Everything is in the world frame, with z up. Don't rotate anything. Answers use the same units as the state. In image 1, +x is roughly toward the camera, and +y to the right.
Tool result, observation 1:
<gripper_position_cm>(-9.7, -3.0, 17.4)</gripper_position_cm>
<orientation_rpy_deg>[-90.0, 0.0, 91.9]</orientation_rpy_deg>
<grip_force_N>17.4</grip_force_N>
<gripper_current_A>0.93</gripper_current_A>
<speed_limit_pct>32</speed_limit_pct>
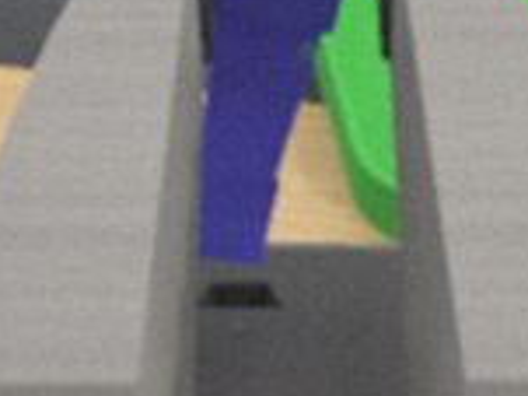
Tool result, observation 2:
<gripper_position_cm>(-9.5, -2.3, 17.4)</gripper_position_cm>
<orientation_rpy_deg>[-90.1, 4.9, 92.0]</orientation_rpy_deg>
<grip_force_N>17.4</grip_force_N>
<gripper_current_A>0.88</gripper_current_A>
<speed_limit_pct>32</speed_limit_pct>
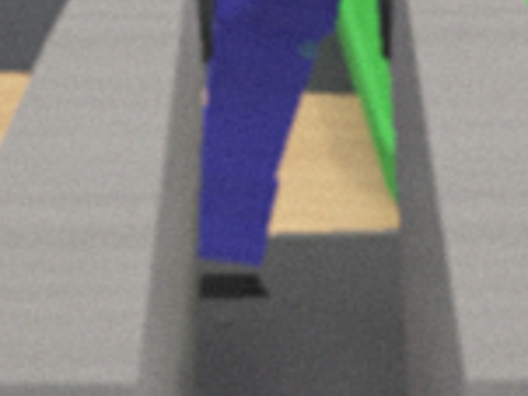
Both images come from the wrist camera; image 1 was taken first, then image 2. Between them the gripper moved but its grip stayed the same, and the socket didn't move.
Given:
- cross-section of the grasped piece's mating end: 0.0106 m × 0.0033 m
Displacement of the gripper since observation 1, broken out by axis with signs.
(0.2, 0.7, 0.0)
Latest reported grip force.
17.4 N
